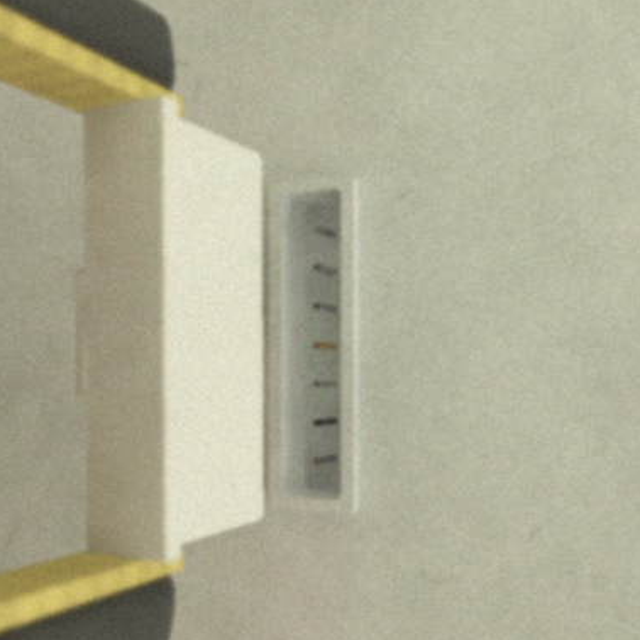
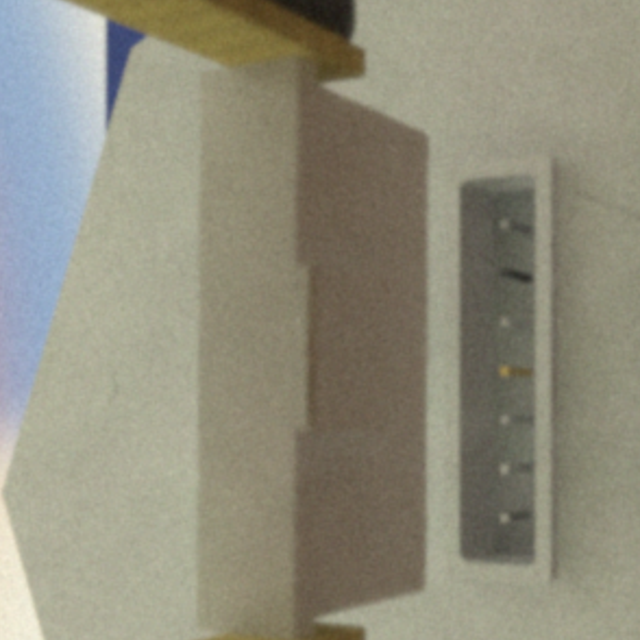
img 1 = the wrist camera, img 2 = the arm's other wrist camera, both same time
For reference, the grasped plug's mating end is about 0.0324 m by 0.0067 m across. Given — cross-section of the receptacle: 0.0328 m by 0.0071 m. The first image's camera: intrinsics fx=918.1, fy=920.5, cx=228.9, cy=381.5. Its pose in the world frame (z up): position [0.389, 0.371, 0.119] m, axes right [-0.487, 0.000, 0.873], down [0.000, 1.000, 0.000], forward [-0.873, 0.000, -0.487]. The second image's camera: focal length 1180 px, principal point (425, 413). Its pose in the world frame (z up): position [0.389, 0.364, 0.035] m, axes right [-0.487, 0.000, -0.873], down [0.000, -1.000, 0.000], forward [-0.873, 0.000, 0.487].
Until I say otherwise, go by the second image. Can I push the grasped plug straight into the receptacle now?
Yes. It's lined up and straight, so guide it straight in.
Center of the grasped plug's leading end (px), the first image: (230, 337)
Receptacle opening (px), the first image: (310, 344)
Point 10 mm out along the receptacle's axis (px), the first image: (268, 341)
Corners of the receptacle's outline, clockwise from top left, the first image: (280, 194), (341, 187), (341, 500), (280, 496)
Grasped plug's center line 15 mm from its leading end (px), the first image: (134, 331)
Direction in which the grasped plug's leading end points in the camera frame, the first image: [0.49, -0.01, 0.87]
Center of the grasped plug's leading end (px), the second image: (388, 362)
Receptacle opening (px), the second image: (496, 370)
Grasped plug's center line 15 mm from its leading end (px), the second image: (260, 350)
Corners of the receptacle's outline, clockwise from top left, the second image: (459, 180), (535, 172), (535, 567), (459, 561)
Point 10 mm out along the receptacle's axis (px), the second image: (440, 366)
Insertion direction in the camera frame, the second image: [0.49, 0.00, 0.87]
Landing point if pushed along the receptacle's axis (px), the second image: (496, 370)
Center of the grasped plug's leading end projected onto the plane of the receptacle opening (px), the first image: (311, 344)
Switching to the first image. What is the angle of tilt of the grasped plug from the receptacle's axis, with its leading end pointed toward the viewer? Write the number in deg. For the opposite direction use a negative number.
0
